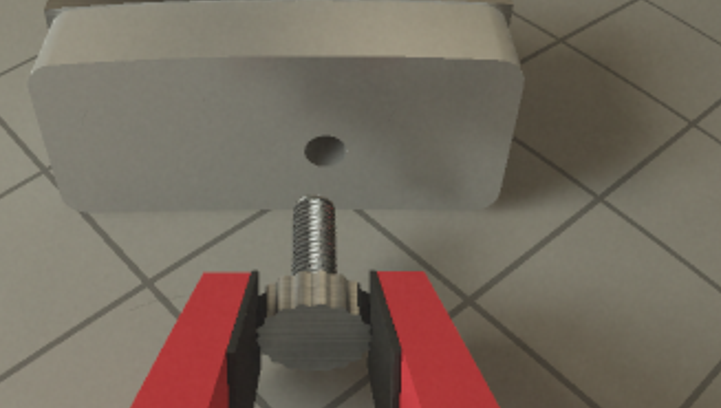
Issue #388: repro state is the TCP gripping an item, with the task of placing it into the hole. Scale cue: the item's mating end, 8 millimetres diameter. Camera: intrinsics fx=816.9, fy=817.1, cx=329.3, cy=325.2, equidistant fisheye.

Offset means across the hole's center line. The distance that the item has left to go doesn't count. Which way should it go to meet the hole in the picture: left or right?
Right
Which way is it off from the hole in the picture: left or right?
Left
